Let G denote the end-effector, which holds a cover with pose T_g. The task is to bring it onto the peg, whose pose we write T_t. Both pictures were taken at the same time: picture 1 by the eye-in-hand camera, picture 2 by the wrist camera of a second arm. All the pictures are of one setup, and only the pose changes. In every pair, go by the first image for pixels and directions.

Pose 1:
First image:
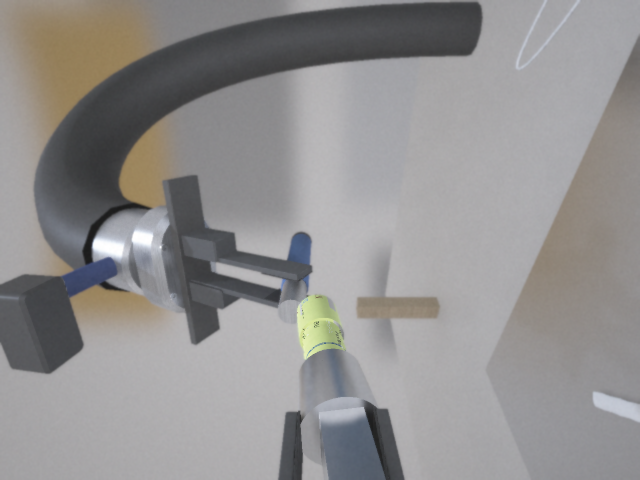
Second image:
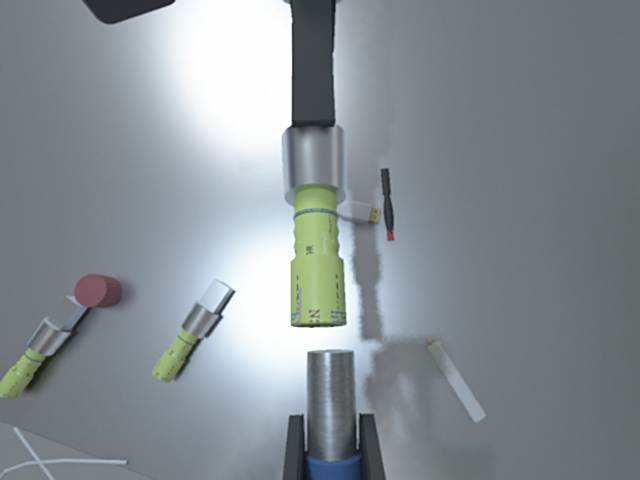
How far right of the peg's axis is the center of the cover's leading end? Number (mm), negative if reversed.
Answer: +12.2
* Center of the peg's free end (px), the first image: (291, 312)
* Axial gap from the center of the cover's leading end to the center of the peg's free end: 6.9 mm

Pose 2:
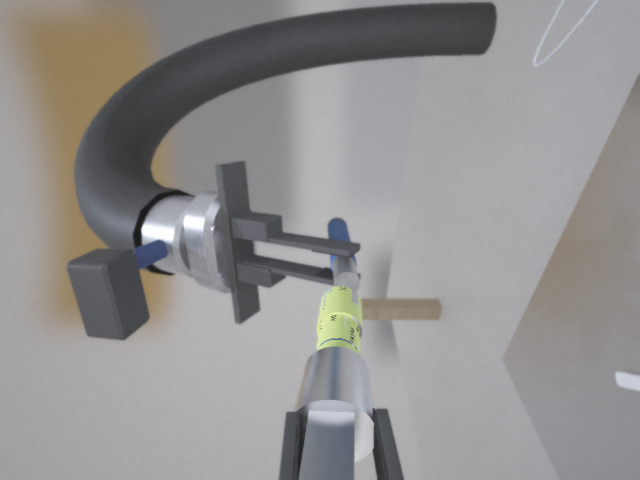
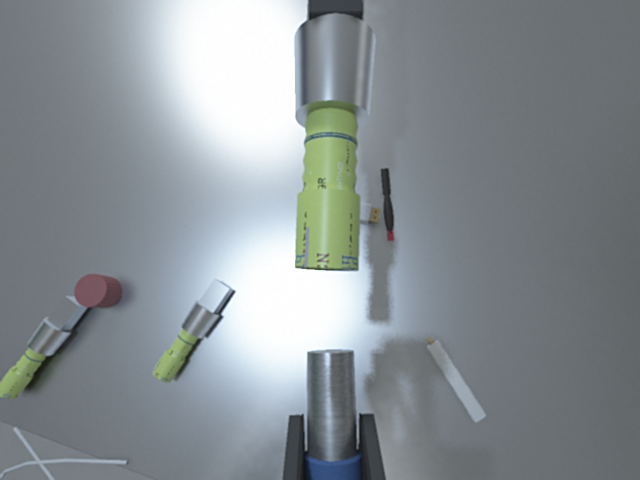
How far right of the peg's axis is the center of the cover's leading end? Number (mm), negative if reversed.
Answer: -4.2
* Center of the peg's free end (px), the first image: (346, 283)
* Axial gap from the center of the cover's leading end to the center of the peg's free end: 22.7 mm
